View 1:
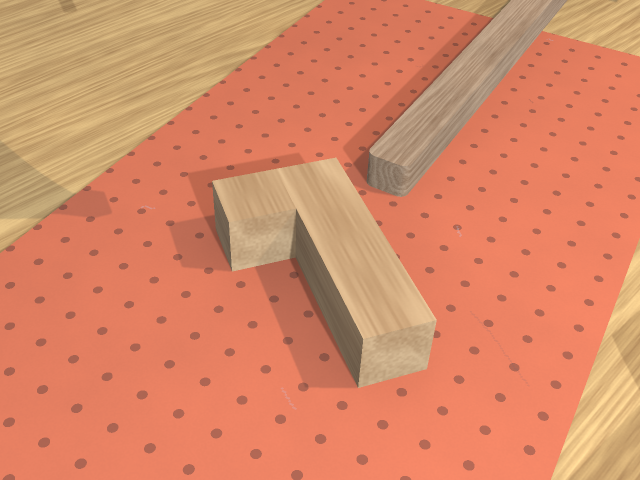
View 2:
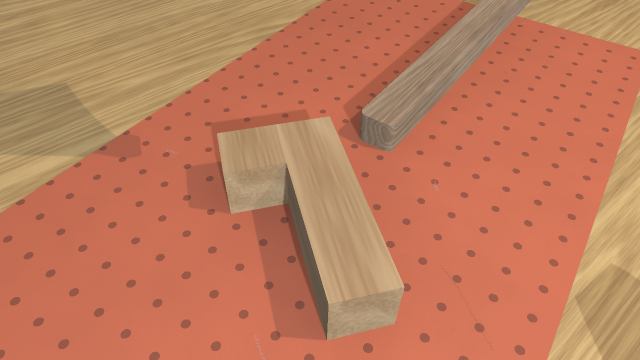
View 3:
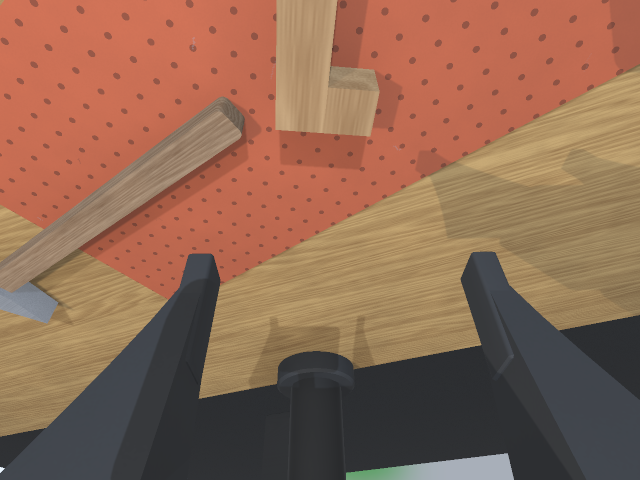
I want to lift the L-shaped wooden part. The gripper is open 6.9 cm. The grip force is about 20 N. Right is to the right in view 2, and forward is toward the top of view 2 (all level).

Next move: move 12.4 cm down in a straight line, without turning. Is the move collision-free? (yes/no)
yes
